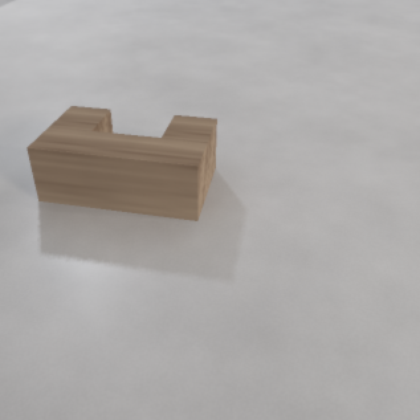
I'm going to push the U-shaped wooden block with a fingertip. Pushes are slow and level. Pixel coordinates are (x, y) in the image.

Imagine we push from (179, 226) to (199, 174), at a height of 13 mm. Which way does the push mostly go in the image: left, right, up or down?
up

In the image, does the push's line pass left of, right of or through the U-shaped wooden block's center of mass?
Right of it

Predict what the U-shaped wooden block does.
It slides, and turns counterclockwise by about 25° (seen from above).
